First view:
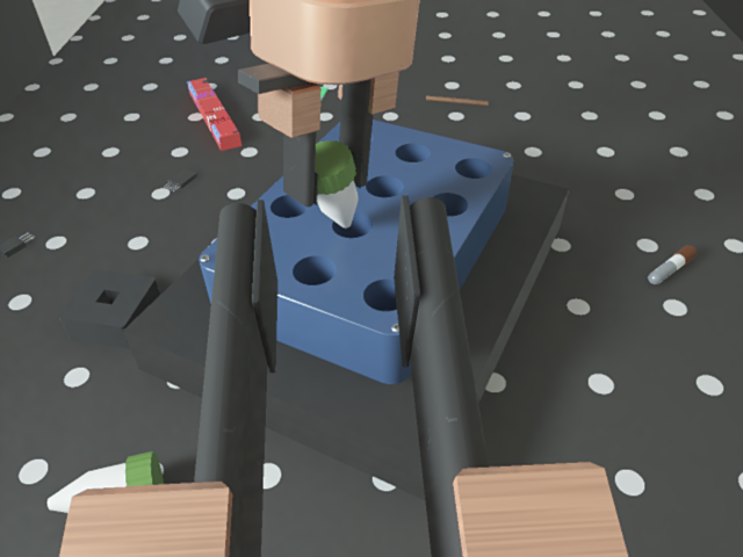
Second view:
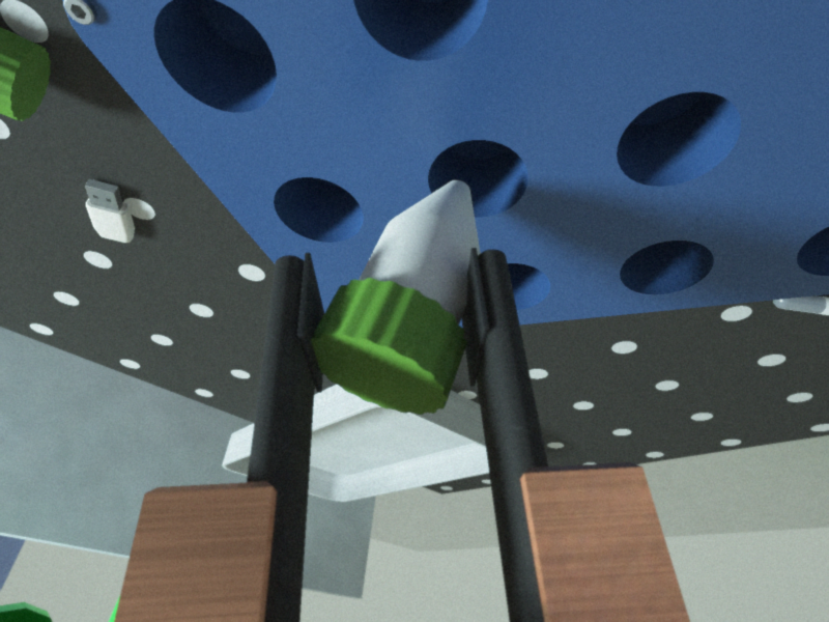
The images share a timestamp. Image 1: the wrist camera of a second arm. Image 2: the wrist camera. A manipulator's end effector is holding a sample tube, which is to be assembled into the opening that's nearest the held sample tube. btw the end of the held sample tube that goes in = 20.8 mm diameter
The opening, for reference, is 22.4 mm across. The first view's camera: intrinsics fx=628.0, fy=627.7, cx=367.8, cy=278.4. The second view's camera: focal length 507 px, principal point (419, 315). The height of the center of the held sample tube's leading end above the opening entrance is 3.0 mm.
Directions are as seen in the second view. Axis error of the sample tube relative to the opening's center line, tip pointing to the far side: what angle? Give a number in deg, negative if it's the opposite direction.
0
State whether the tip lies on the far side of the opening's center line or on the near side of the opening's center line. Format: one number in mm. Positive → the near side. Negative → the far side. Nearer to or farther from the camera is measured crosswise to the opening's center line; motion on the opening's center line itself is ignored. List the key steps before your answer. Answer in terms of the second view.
The second view: tip at (458, 189), opening at (477, 181)
The first view: tip at (346, 224), opening at (352, 225)
Let g be the gap along the axis, d the offset away from the second view's camera, and s the offset to the right in the second view
s ≈ -4.0 mm
In the second view it looks 1.8 mm out along the axis: 0.66 g + 0.75 d + 0.02 s = 1.8
In the first view it looks 0.7 mm out along the axis: 0.78 g - 0.46 d + 0.43 s = 0.7
Solving: g = 3.0 mm, d = -0.1 mm
Final answer: 0.1
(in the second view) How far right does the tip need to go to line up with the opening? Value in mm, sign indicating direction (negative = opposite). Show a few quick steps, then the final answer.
Tip at (458, 189), opening at (477, 181)
Gap along the axis ≈ 3.0 mm
Pushed straight in, it lands at (459, 180)
Its miss has a component of 17.9 px left
Scale that way ≈ 4.45 px/mm
Offset = 17.9 / 4.45 = 4.0 mm
Final answer: 4.0
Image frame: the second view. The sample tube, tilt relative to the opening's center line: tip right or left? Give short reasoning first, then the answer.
Tip at (458, 189)
30 mm back along its center line: (412, 293)
If it were straight, that would be at (450, 299)
The difference has a component of 38.3 px left
At about 5.23 px/mm, that's 38.3 / 5.23 = 7.3 mm
Its tail end leans asin(7.3 / 30) = 14° that way, so its tip points right
Final answer: Right
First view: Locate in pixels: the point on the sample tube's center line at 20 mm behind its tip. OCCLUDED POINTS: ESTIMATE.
(338, 199)
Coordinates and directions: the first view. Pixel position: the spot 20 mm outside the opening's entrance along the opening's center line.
(350, 195)
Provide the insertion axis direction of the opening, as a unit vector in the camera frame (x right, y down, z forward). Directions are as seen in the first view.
[0.02, 0.72, 0.69]
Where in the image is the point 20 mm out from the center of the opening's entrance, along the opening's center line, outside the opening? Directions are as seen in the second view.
(474, 248)
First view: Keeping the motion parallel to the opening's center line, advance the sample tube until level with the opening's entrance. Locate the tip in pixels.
(346, 228)
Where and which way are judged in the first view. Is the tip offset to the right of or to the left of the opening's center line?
Left
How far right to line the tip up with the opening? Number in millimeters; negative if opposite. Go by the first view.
3.1
